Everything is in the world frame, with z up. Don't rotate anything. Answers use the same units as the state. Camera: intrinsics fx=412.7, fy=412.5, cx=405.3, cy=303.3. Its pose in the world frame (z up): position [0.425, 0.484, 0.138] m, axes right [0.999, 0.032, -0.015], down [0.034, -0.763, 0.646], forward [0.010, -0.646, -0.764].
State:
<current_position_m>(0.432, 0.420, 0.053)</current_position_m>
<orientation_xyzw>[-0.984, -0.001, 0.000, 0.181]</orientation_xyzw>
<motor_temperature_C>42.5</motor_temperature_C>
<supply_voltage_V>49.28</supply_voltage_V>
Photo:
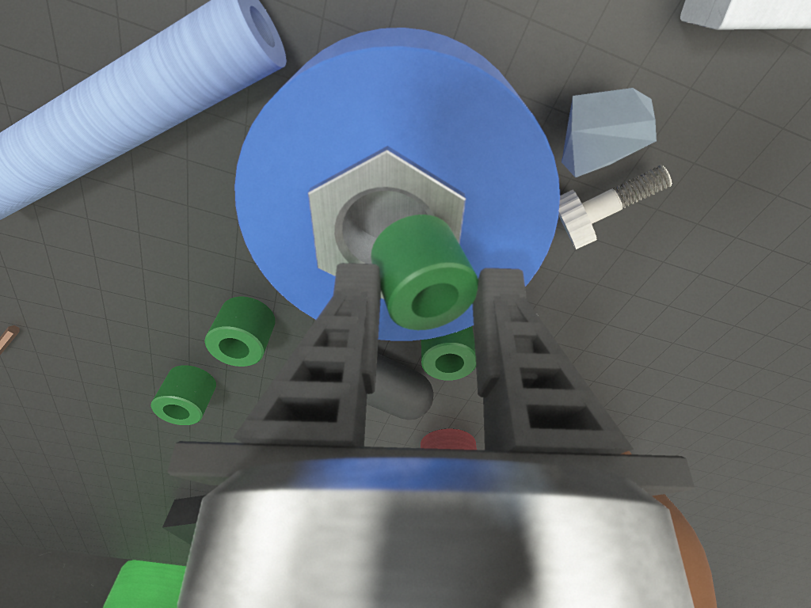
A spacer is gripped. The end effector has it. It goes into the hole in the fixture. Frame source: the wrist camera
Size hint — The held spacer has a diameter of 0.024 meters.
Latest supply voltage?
49.28 V
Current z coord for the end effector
0.053
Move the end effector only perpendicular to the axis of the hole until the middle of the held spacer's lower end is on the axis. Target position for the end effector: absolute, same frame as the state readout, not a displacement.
(0.424, 0.421, 0.053)
